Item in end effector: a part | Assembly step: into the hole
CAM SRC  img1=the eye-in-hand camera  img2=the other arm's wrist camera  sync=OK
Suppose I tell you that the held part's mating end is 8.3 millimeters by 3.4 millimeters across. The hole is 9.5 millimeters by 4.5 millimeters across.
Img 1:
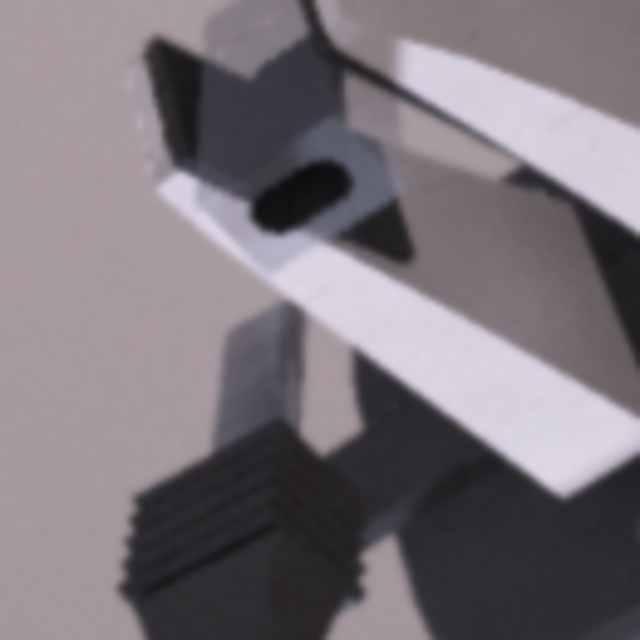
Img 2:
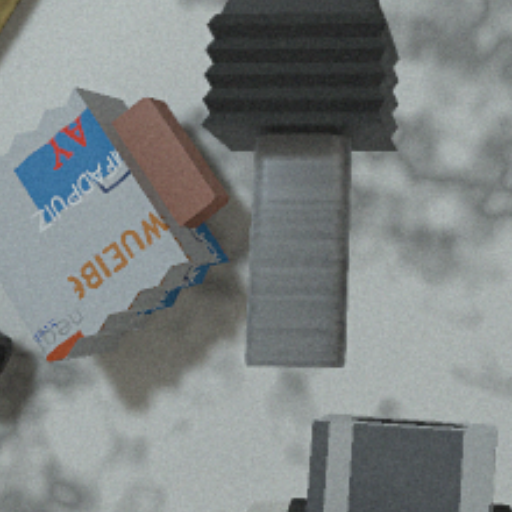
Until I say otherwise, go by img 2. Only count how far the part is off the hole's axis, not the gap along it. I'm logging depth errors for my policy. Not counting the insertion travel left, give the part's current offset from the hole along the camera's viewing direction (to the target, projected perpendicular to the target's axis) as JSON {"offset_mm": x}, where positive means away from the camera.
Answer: {"offset_mm": -5}
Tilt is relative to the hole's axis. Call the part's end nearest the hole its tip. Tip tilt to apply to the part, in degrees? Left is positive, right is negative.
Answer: +2.3°
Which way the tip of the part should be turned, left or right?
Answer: It should be turned to the left.
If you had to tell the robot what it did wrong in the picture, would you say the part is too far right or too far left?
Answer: I'd say it's too far left.
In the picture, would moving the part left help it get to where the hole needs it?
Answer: No
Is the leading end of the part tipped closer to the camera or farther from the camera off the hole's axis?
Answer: closer
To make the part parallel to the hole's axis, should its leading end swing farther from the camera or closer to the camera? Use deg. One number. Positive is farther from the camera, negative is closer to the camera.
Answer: +2.7
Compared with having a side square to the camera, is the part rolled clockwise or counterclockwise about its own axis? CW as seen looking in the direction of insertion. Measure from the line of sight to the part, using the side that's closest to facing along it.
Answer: clockwise
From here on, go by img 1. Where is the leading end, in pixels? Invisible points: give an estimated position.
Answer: x=266, y=327
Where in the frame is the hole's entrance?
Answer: x=300, y=197
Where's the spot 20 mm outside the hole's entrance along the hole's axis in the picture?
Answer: x=303, y=367
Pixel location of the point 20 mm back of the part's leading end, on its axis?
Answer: x=248, y=510
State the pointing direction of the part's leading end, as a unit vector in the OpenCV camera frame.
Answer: [0.09, -0.48, 0.87]
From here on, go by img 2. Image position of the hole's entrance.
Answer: x=408, y=422
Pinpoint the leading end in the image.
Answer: x=295, y=366
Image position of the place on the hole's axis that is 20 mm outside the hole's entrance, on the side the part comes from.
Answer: x=422, y=189
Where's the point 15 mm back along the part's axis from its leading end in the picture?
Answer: x=301, y=185
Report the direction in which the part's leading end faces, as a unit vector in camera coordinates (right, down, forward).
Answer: [-0.02, 0.98, -0.21]
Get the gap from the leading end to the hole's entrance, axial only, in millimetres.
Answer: 4
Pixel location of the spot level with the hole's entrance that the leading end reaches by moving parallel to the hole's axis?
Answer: x=291, y=420
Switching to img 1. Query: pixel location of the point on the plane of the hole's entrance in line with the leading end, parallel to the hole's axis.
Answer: x=266, y=293
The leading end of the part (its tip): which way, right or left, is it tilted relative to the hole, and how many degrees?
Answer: Right, 3.6°
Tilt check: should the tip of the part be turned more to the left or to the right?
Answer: left
